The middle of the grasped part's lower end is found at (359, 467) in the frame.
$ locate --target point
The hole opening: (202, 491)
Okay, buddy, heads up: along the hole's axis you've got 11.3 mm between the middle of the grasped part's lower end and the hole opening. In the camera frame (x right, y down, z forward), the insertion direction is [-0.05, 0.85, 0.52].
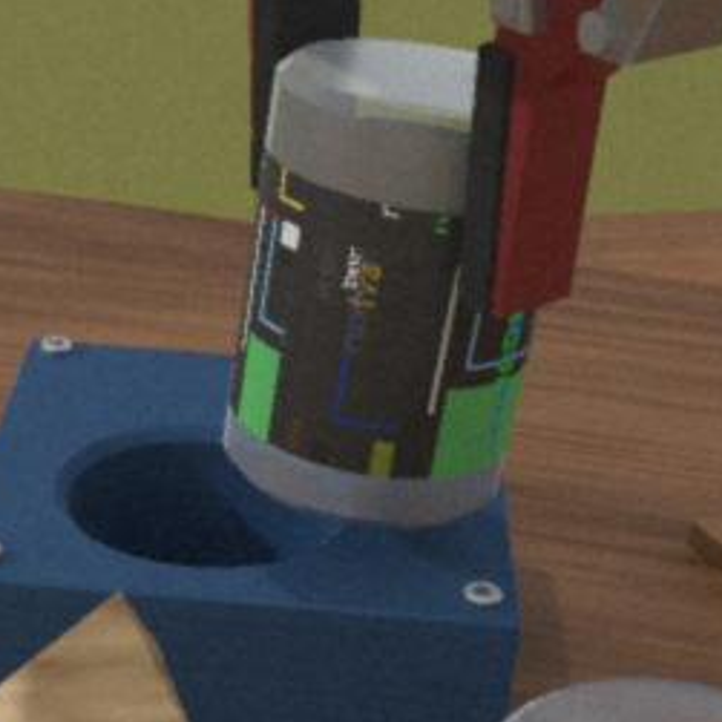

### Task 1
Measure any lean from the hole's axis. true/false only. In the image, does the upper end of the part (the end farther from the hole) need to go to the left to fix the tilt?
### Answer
true

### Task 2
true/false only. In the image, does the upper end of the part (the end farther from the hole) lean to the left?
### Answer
false

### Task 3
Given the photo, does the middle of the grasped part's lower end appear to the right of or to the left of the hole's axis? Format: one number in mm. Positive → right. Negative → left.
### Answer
23.5

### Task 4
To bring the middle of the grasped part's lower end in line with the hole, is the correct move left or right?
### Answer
left

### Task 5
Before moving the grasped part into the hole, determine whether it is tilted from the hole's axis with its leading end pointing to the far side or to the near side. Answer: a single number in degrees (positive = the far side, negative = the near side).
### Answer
-2

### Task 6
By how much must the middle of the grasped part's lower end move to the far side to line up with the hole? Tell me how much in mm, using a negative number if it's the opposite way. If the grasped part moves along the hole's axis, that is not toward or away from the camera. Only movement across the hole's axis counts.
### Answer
9.3

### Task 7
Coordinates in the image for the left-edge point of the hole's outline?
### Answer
(68, 480)

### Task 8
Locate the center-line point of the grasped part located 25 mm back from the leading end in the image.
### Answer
(388, 310)

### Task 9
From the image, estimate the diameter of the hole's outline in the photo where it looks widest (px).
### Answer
271

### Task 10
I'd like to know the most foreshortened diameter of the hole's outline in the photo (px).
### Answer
129

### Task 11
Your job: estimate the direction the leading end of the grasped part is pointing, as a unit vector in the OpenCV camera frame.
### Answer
[-0.12, 0.86, 0.50]

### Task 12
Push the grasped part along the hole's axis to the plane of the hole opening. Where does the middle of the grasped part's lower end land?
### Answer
(352, 533)

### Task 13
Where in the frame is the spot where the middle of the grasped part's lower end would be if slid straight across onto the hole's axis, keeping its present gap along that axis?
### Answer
(206, 426)

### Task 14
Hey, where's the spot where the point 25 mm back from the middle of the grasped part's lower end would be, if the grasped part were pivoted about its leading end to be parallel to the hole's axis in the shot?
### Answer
(376, 311)
